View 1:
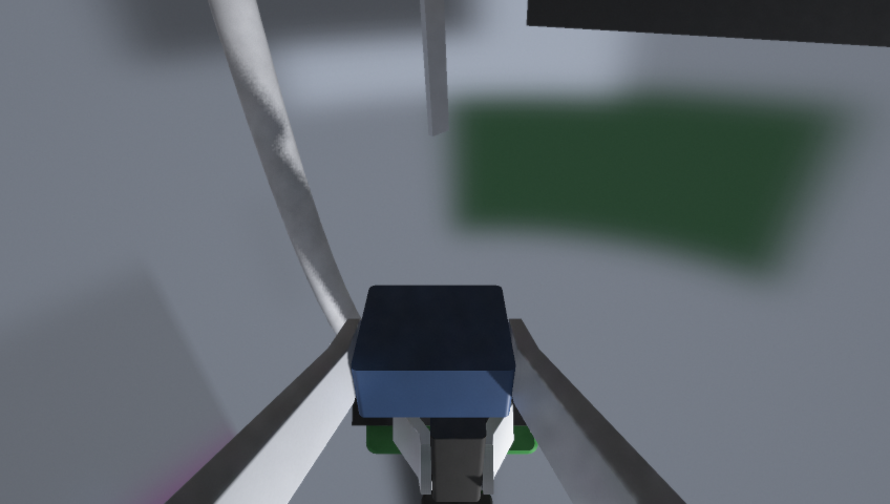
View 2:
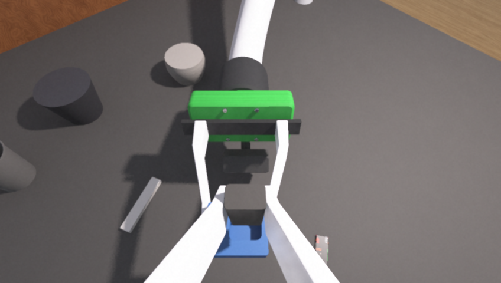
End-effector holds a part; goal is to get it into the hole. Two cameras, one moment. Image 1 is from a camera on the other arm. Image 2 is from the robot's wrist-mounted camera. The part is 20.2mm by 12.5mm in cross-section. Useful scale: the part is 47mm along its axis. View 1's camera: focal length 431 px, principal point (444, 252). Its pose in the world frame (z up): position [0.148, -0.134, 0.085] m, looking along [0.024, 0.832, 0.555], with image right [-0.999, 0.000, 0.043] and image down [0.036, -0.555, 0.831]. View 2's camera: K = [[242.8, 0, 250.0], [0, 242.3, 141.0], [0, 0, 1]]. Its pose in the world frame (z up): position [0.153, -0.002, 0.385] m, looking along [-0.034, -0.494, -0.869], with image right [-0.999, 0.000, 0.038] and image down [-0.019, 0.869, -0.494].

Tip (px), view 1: (458, 423)
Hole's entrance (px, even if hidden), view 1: (454, 367)
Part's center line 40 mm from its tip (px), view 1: (456, 478)
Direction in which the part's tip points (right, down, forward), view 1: [0.00, -0.81, -0.58]
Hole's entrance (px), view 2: (245, 228)
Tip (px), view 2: (246, 215)
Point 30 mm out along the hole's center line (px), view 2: (244, 219)
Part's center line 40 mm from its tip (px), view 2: (245, 200)
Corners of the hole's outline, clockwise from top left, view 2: (229, 217), (261, 217), (261, 240), (228, 240)
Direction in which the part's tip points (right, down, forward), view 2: [0.00, 0.47, 0.88]
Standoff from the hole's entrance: 25.9 mm
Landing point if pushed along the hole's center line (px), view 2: (247, 223)
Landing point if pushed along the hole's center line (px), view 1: (459, 375)

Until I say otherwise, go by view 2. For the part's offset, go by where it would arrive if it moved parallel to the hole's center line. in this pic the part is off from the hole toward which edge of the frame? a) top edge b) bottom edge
a

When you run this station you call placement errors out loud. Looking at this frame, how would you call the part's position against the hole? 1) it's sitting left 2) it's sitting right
2

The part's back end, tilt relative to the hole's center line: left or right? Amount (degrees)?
0°

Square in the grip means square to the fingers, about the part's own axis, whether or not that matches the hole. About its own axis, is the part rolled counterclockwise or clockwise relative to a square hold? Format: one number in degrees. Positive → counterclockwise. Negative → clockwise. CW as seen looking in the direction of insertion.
0

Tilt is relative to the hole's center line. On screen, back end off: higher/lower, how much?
Lower, 2°

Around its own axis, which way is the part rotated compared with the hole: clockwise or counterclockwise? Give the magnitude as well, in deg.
0°

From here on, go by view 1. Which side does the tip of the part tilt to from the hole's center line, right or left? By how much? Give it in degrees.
0°

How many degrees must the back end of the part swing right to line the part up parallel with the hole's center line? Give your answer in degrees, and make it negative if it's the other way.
0
